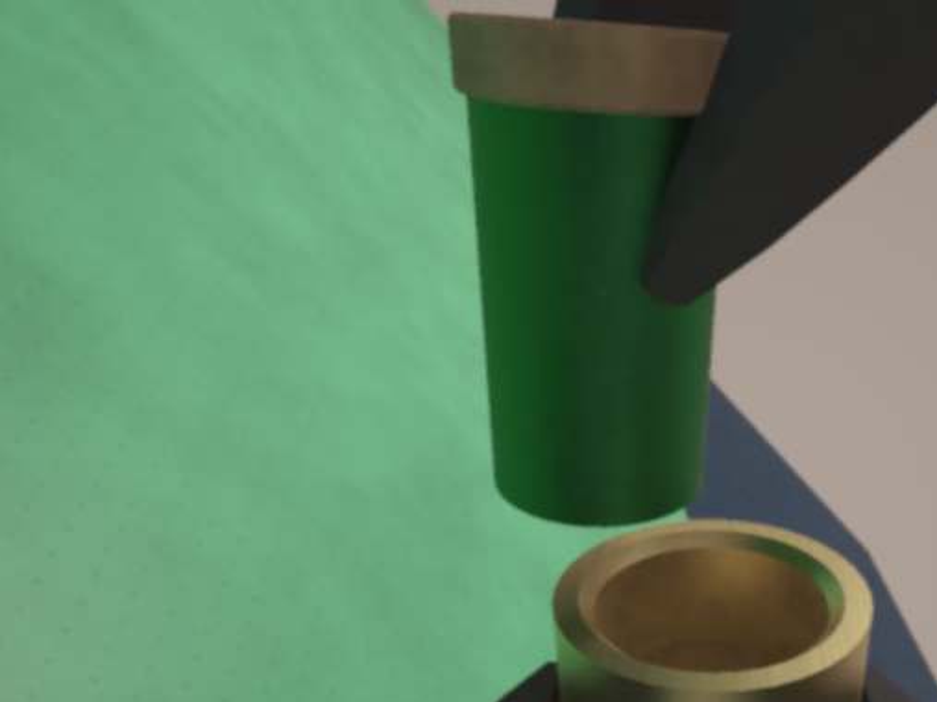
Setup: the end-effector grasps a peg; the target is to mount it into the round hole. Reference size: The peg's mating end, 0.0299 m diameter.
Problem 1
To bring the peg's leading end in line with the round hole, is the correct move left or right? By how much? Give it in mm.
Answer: 15.5 mm right
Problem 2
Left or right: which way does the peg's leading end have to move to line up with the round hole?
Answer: Right
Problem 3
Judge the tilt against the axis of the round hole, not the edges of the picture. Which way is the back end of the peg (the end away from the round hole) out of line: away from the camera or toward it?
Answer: Toward it
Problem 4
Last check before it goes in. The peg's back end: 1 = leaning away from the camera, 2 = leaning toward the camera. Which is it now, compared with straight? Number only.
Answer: 2
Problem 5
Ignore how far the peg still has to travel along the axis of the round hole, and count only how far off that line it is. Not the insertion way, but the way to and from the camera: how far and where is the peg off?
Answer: 15.1 mm too far from the camera
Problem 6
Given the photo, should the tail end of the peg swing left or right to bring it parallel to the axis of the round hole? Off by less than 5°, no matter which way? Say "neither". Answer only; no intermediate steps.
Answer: neither
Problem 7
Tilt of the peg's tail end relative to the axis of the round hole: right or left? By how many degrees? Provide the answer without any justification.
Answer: 3° right
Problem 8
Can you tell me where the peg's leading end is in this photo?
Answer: [599, 475]
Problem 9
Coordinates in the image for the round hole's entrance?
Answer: [712, 591]
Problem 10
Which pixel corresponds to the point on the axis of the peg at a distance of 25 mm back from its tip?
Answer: [599, 303]
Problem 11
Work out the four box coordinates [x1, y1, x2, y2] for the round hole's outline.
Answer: [593, 536, 830, 662]
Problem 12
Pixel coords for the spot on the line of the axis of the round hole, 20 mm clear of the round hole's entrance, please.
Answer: [714, 456]
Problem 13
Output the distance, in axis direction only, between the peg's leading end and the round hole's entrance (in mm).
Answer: 11.0
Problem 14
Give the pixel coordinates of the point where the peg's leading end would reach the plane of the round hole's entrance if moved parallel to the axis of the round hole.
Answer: [603, 541]
